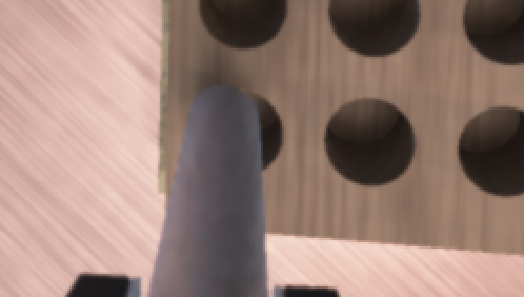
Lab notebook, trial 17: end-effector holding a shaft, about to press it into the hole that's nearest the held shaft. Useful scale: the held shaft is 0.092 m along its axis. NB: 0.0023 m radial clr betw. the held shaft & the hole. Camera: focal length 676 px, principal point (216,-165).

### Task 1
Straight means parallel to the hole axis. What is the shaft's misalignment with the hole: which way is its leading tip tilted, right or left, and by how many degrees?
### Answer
Left, 2.3 degrees

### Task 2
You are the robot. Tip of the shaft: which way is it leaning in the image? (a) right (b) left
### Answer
b

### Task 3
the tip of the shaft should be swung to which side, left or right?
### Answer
right

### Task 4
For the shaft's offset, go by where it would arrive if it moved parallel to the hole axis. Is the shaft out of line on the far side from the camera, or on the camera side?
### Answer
On the camera side, 5 mm.

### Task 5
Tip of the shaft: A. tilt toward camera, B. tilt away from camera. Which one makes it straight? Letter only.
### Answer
A

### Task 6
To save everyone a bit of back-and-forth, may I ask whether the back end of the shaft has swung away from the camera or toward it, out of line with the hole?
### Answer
Toward

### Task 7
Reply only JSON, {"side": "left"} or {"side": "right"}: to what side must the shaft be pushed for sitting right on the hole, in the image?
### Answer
{"side": "right"}

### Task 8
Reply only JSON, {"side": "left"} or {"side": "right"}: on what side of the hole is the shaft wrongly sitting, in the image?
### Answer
{"side": "left"}
